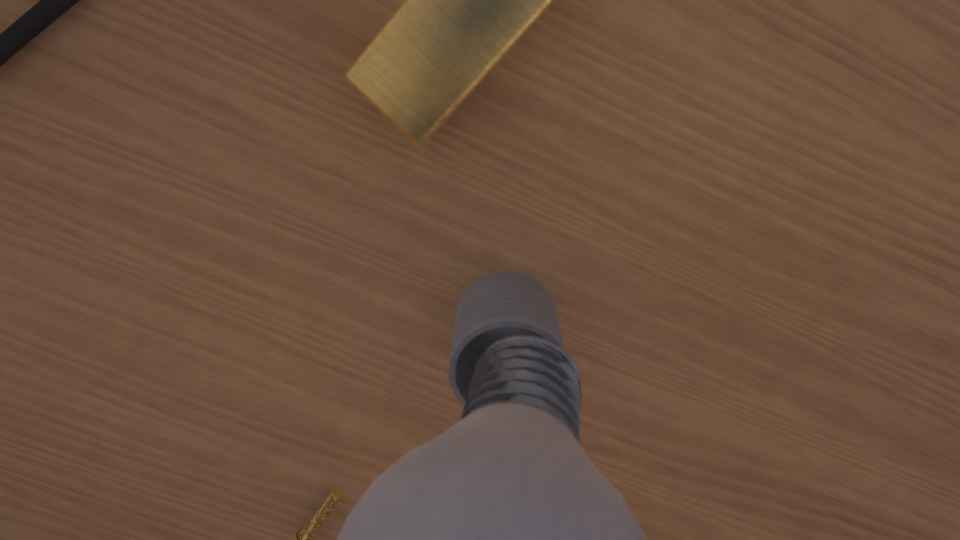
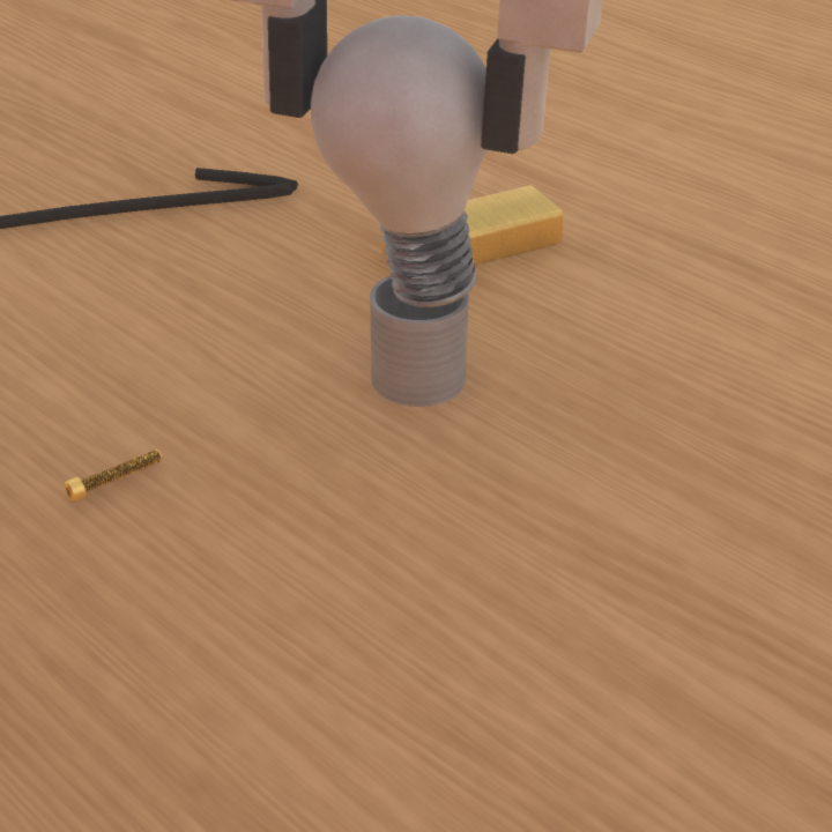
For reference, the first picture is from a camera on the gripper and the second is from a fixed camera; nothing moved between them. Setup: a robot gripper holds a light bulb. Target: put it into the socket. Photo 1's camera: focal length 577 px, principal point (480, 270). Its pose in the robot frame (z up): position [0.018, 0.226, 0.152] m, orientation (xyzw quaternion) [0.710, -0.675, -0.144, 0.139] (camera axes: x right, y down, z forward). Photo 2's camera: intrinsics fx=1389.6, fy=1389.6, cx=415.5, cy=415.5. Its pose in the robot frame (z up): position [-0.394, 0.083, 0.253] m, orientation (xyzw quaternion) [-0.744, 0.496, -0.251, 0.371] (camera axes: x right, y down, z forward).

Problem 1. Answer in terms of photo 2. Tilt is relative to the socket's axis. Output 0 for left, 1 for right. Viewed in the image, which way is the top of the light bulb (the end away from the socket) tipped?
0
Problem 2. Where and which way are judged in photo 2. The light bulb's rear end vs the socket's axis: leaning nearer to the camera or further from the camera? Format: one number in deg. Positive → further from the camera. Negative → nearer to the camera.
-0.4
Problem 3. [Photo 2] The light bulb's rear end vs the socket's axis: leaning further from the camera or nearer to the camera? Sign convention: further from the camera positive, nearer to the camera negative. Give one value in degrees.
-0.4
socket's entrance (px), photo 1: (508, 374)
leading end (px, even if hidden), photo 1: (528, 376)
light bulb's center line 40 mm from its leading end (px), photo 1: (506, 511)
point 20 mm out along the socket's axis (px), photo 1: (511, 426)
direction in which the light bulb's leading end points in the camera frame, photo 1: [0.17, -0.44, 0.88]
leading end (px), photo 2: (435, 285)
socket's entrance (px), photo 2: (419, 296)
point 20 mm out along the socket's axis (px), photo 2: (419, 237)
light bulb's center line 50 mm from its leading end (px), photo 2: (407, 134)
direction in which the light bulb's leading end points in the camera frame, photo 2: [0.16, 0.79, 0.59]
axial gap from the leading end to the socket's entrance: 3.5 mm
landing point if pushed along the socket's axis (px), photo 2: (435, 295)
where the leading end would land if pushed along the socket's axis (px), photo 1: (527, 368)
